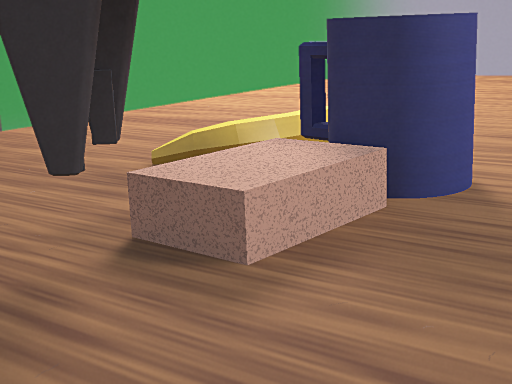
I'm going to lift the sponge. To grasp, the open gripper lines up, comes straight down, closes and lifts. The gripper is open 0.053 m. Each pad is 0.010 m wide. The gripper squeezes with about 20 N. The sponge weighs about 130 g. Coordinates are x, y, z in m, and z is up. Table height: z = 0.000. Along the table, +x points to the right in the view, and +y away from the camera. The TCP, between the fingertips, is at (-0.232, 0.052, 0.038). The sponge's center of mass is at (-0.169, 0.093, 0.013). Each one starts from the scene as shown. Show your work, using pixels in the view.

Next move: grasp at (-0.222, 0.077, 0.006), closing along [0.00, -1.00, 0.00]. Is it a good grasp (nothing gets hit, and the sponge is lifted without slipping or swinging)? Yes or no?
Open fingertips: (122, 240) and (144, 205)
Their height above the table: 0.006 m
Way in: clear.
The fingers overlap it by 0.021 m from their tips.
They meet a corner or a slope.
That's too steep for friction to hold.
Answer: No

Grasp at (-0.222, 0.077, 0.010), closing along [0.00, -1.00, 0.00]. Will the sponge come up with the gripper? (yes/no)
Open fingertips: (121, 230) and (143, 196)
Their height above the table: 0.010 m
Way in: clear.
The fingers overlap it by 0.017 m from their tips.
They meet a corner or a slope.
That's too steep for friction to hold.
Answer: no
